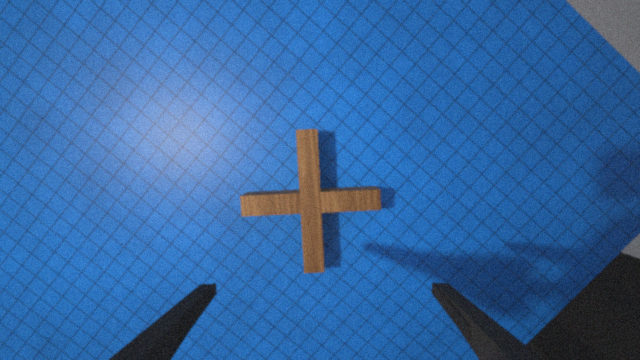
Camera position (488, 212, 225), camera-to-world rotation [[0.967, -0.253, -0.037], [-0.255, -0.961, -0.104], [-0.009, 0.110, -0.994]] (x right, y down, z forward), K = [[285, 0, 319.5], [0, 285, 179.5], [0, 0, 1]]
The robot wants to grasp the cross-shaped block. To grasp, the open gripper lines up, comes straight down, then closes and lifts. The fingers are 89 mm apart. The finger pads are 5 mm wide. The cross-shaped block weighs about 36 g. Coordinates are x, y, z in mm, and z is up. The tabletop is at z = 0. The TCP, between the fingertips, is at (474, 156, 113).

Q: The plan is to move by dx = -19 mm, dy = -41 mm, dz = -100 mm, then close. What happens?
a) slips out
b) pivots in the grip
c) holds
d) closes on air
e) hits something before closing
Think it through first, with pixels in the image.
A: Open fingertips: (255, 279) and (369, 279)
Their height above the table: 12 mm
Way in: clear.
Between the pads: nothing. They close 6 mm to the side of it.
Answer: d

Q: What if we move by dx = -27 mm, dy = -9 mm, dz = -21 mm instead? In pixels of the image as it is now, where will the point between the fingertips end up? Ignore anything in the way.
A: (275, 297)

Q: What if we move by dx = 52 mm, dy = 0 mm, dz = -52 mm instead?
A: (409, 224)

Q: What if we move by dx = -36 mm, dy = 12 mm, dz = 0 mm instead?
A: (232, 281)

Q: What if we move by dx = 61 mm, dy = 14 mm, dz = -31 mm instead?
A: (431, 203)

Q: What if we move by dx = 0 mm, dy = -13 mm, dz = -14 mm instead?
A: (330, 298)

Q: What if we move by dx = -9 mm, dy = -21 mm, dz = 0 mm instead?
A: (316, 338)

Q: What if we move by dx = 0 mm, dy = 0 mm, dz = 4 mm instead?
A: (323, 293)
